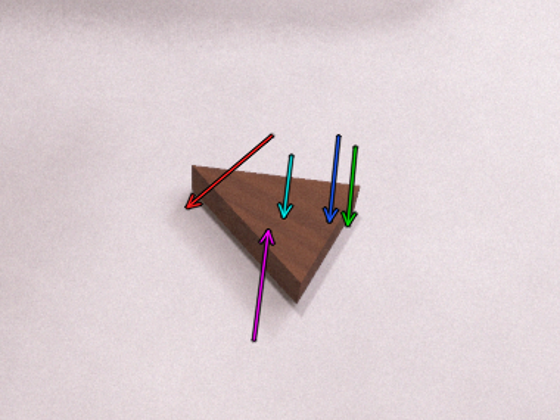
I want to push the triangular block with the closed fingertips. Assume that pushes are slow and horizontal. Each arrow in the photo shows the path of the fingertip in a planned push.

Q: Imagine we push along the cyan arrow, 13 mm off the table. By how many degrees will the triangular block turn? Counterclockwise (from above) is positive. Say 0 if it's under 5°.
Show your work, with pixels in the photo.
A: The push goes from (291, 155) to (283, 216).
In the photo, it goes mostly down.
The center of mass is at (282, 221).
The push's line passes through the center of mass.
Pushing down, through the center of mass, slides it with almost no turn.
Answer: 0
